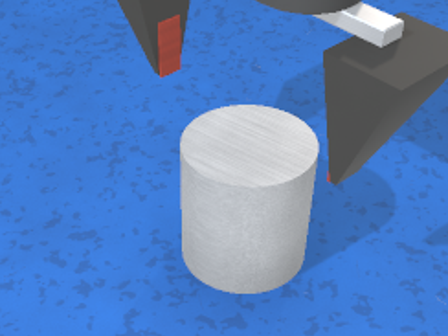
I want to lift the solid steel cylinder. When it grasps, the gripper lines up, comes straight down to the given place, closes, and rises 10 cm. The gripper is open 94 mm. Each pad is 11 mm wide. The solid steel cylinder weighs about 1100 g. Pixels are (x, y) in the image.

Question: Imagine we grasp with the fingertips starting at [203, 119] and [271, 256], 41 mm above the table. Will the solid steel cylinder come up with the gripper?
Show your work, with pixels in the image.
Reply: Way in: clear.
The fingers overlap it by 19 mm from their tips.
Width at the pads: 55 mm
Once gripped, the pads press on it head-on.
Weight: about 1100 g
Center of mass: [245, 199], 6 mm horizontally from the middle of where it's gripped
The pads can hold that.
Answer: Yes.
